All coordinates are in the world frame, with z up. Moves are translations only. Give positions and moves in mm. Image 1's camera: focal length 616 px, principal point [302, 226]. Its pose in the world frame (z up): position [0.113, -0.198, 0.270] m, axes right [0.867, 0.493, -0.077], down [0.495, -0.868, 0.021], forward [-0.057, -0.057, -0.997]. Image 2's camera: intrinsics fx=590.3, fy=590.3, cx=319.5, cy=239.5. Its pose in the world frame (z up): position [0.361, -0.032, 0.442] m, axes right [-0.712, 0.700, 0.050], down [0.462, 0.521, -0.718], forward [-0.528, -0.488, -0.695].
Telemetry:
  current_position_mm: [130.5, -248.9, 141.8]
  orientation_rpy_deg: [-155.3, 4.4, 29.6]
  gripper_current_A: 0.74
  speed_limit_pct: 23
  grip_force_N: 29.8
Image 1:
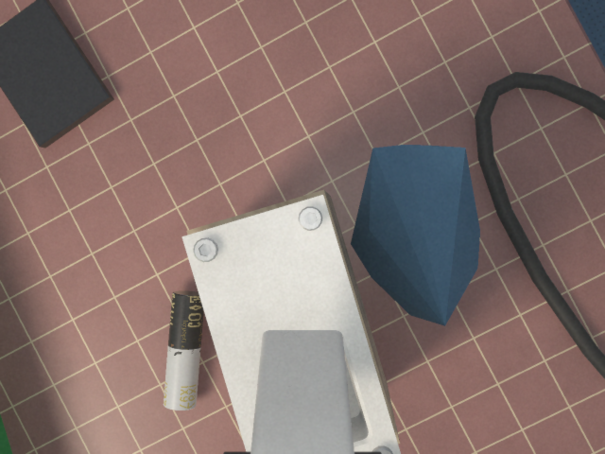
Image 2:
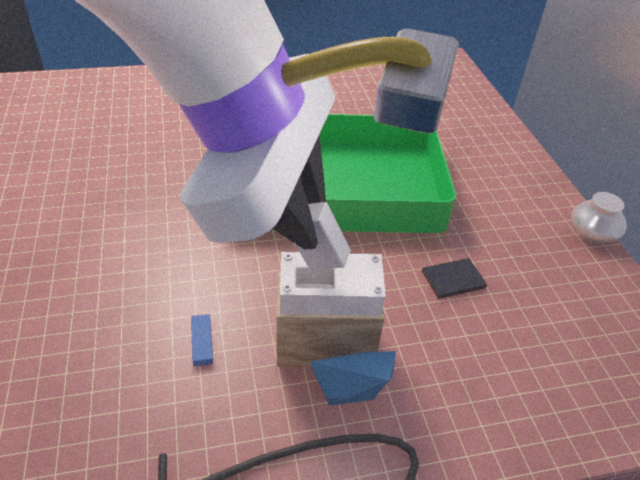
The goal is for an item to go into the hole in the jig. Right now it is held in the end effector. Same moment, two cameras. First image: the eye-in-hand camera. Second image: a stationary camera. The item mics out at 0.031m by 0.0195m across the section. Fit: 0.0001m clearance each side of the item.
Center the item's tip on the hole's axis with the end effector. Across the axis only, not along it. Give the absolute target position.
[140.2, -254.2, 141.5]
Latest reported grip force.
29.8 N
